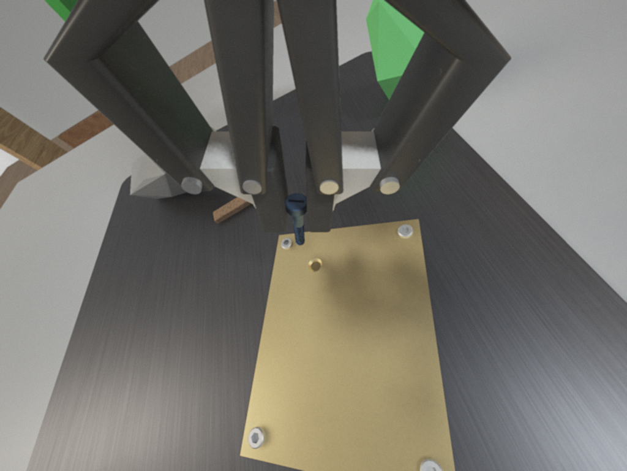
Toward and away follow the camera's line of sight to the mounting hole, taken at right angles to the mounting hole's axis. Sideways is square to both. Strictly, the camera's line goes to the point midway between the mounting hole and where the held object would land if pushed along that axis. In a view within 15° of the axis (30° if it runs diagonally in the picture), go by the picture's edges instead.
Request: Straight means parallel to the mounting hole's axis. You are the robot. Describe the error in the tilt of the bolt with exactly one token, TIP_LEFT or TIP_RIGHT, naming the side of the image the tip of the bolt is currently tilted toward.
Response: TIP_LEFT
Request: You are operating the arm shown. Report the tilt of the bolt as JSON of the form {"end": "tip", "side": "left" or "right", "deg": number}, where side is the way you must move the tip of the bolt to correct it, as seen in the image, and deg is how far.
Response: {"end": "tip", "side": "right", "deg": 15.9}
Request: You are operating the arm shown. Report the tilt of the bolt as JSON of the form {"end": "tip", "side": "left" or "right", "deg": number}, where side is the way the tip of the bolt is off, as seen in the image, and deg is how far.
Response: {"end": "tip", "side": "left", "deg": 15.9}
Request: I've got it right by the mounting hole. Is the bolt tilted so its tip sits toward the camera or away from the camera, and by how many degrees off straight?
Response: Tip away from the camera, 12.6°
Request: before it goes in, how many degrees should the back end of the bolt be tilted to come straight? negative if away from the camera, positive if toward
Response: -12.6°
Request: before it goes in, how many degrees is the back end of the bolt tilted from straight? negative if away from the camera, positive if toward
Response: +12.6°
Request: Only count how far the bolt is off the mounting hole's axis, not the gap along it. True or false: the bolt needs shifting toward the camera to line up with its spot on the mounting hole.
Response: True
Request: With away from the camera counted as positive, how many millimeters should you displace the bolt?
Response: -8 mm
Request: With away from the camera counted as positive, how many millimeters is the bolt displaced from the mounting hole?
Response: 8 mm
